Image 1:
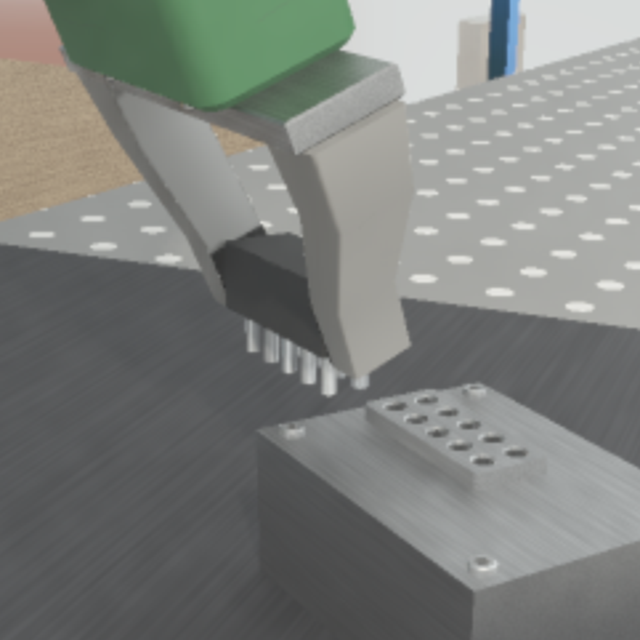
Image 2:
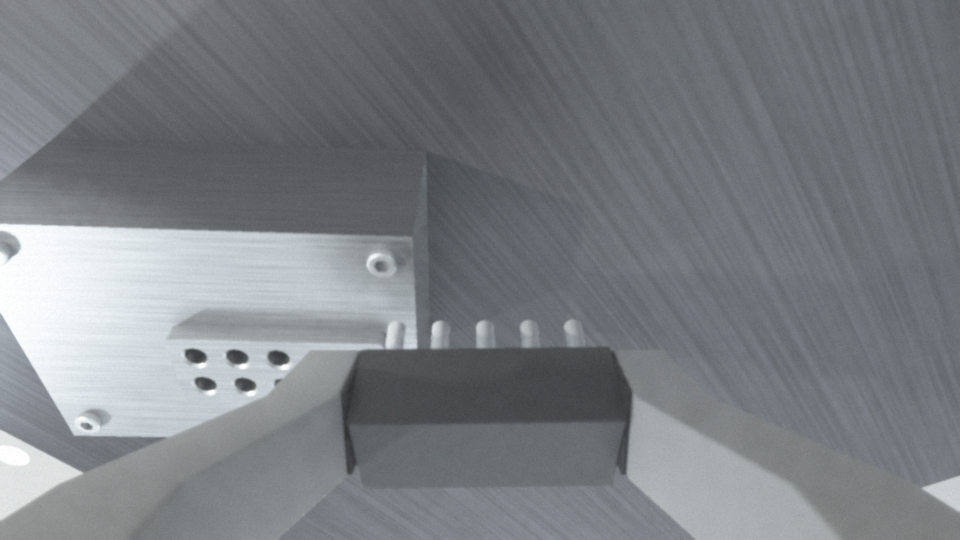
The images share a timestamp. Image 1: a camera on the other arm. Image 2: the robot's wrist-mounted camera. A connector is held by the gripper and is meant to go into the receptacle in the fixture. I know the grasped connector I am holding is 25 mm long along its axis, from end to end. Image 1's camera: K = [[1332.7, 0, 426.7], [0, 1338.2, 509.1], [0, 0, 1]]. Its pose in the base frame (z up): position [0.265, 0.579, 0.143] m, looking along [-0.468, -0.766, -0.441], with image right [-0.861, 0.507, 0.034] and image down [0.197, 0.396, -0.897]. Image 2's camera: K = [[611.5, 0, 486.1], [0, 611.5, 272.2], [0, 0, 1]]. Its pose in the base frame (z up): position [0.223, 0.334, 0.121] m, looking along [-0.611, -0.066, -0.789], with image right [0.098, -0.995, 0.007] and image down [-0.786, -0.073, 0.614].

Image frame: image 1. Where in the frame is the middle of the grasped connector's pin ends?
[305, 367]

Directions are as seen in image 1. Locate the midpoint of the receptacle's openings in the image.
[453, 428]

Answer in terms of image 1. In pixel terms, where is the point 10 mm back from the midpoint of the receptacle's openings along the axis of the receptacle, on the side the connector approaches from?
[455, 382]

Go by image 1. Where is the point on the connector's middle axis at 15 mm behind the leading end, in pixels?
[304, 302]

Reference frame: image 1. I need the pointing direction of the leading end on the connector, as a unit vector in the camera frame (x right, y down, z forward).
[-0.04, 0.90, 0.43]

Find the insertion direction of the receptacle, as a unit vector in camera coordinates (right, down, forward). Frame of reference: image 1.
[-0.03, 0.90, 0.44]

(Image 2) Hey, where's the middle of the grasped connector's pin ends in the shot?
[485, 342]

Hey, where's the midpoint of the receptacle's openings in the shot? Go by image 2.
[281, 374]

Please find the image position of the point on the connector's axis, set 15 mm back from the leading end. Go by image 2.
[486, 406]

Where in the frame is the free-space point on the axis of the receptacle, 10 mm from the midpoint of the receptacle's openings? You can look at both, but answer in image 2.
[267, 413]

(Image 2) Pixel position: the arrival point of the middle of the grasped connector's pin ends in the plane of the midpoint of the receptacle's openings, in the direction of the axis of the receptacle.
[485, 333]

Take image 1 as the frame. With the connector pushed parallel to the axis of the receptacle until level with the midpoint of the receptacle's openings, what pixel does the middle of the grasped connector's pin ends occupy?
[305, 377]

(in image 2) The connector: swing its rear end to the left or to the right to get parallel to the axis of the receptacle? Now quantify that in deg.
1 degree left

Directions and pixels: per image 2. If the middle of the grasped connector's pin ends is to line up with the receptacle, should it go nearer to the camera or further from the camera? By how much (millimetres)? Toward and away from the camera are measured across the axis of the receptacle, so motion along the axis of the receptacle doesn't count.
19.8 mm further

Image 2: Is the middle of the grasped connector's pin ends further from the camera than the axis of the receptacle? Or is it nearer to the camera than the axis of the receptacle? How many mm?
19.8 mm nearer

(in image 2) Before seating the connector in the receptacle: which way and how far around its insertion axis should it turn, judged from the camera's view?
clockwise 2°

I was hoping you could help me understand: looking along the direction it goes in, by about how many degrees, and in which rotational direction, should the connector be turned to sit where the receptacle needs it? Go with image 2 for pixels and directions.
2° clockwise

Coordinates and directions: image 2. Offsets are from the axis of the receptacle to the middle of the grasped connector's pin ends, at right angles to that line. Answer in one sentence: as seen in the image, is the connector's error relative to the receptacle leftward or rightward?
Its error is rightward.

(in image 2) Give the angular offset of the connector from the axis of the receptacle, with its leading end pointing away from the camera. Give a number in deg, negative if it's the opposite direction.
0
